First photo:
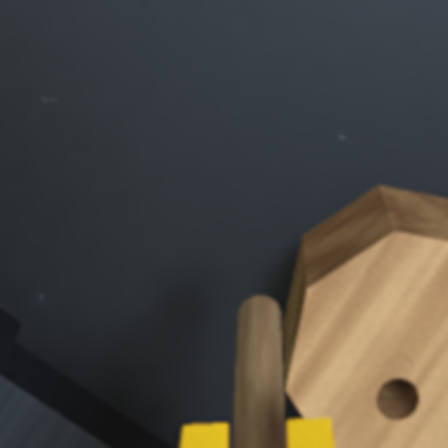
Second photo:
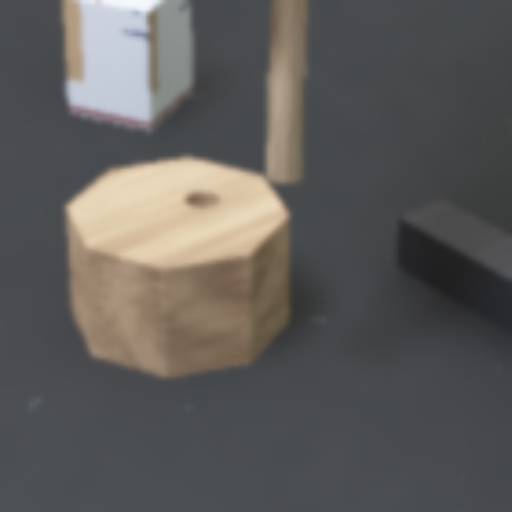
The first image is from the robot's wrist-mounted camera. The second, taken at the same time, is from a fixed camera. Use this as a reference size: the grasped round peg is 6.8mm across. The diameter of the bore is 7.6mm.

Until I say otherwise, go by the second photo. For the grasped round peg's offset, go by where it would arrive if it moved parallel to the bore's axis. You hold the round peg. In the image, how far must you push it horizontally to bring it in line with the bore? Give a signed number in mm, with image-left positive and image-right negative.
+17 mm
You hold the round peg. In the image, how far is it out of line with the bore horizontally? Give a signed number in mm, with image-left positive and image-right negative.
-17 mm
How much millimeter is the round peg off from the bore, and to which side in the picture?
17 mm to the right
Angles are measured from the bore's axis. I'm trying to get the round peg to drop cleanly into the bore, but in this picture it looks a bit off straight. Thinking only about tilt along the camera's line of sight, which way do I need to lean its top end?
Toward the camera
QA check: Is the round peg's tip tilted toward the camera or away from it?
The tip is tilted 6° toward the camera.
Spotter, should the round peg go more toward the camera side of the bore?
No
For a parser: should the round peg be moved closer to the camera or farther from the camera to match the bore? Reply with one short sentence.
It should be moved farther from the camera.
